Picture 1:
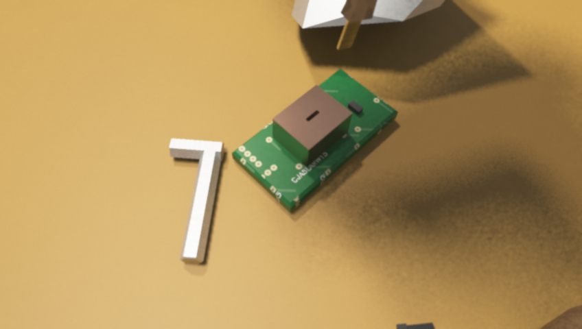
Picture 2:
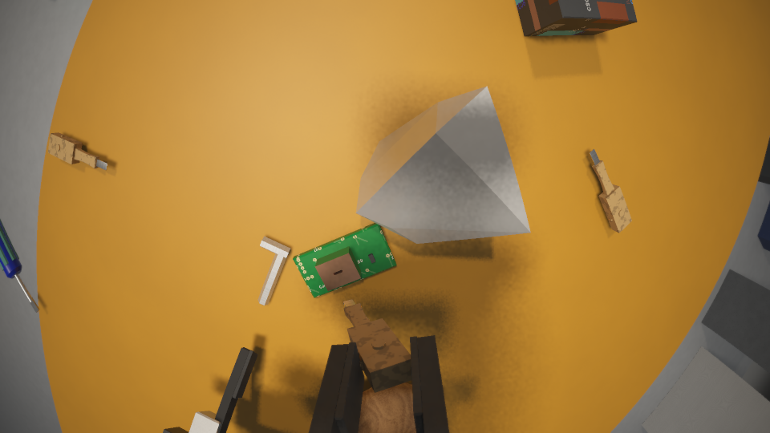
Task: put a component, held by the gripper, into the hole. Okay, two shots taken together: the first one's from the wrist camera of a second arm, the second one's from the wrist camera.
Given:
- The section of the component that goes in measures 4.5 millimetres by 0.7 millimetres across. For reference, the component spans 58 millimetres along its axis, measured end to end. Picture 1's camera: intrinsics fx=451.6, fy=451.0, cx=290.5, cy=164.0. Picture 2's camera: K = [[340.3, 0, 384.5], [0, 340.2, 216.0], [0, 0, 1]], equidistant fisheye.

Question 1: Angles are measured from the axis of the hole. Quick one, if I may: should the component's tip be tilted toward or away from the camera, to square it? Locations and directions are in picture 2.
Toward
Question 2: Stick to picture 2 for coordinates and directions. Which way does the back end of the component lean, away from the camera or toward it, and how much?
Toward the camera, 7 degrees.
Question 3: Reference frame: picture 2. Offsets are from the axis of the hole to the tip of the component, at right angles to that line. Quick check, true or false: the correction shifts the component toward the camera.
True
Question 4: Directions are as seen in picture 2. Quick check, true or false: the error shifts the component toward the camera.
False
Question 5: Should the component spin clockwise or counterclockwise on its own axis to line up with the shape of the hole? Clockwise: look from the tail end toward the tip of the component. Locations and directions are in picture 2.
counterclockwise
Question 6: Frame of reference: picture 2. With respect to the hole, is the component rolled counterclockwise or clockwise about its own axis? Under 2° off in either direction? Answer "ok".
clockwise
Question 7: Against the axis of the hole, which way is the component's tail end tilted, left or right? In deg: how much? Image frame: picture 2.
14° right
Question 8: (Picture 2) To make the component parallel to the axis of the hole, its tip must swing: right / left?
right
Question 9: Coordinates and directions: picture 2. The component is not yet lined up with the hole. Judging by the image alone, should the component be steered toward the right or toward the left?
Toward the left
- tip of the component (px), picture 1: (343, 47)
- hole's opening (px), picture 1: (312, 115)
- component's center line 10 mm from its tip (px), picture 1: (357, 12)
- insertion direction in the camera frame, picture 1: [-0.02, 0.50, 0.87]
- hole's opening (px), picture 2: (338, 272)
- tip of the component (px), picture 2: (347, 301)
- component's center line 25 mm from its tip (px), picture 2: (363, 326)
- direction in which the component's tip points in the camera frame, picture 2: [-0.32, -0.16, 0.93]
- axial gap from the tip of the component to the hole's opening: 2.8 cm
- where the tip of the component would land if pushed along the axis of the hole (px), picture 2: (349, 275)
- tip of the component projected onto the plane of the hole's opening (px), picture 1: (332, 113)
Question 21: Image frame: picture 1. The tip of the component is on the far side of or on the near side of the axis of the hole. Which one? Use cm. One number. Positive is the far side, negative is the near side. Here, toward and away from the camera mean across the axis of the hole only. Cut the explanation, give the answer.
0.2
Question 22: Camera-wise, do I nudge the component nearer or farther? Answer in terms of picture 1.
nearer
